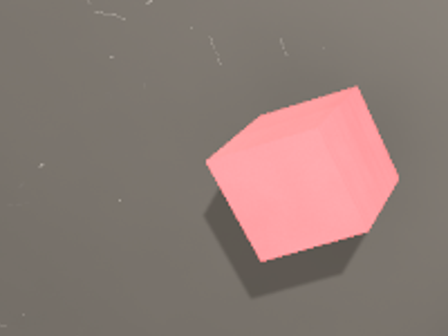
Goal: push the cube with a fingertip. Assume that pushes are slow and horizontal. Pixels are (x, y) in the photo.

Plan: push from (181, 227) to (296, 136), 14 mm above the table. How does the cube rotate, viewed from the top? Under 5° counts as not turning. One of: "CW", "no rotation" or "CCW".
CW
